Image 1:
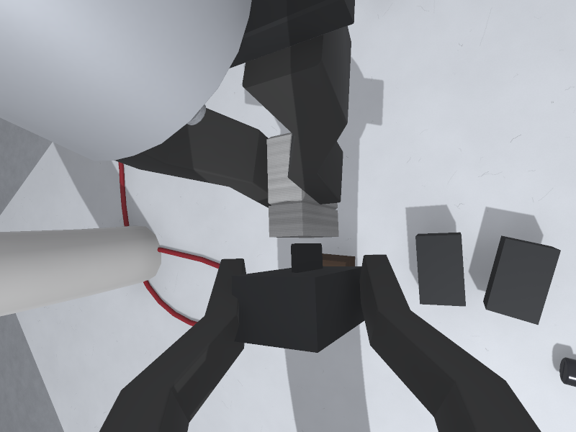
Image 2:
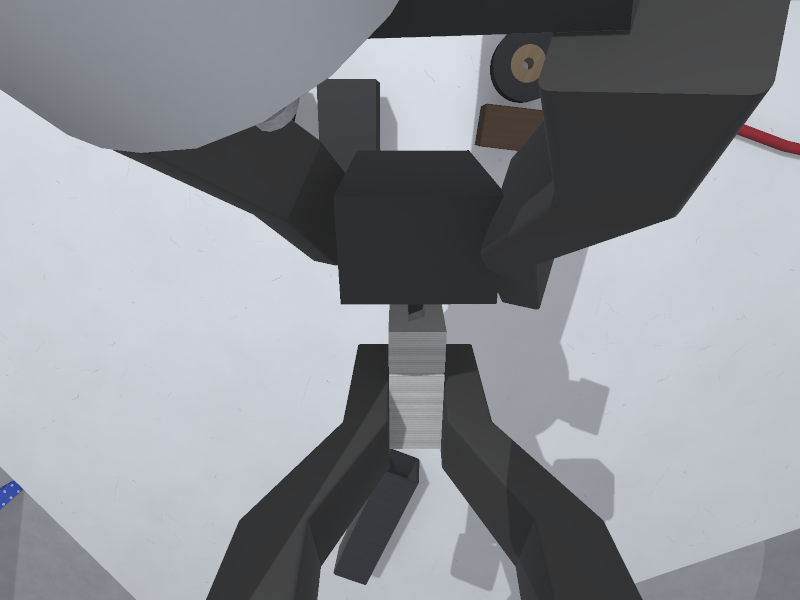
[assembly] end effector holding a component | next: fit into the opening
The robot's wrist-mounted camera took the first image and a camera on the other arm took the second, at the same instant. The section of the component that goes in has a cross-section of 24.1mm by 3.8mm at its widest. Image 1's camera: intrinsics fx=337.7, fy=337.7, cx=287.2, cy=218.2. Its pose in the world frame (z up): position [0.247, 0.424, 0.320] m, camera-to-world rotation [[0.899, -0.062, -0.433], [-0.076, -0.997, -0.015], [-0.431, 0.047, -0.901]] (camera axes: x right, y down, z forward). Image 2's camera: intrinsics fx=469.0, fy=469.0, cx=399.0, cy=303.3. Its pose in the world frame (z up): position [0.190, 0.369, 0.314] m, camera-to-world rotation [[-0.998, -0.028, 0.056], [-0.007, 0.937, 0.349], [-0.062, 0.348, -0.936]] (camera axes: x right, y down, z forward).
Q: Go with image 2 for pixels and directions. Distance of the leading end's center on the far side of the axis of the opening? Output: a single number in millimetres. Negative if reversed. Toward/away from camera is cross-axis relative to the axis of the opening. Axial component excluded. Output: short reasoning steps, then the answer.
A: Image 2: leading end at (414, 294), opening at (415, 300)
Image 1: leading end at (305, 243), opening at (307, 237)
Let g be the gap along the axis, d the offset away from image 2's camera, and s the offset to the right in image 2
s ≈ -0.3 mm
In image 2 it looks 1.4 mm out along the axis: 0.9 g + 0.44 d = 1.4
In image 1 it looks 2.6 mm out along the axis: 1.0 g + 0.02 d + 0.01 s = 2.6
Solving: g = 2.6 mm, d = -2.2 mm
Answer: -2.2
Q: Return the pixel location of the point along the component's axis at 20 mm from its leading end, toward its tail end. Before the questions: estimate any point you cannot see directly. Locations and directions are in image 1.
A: (307, 293)
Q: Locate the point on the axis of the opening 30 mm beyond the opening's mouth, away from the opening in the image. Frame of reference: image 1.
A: (309, 310)
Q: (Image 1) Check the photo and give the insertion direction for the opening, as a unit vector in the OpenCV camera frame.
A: [-0.03, -1.00, 0.08]
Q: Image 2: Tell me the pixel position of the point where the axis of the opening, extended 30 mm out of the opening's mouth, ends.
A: (417, 192)
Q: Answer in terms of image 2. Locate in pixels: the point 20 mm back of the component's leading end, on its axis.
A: (415, 223)
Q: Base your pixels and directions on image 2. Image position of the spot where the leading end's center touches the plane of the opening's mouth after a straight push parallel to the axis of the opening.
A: (414, 303)
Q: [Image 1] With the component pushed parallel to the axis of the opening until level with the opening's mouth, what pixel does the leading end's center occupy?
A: (305, 236)
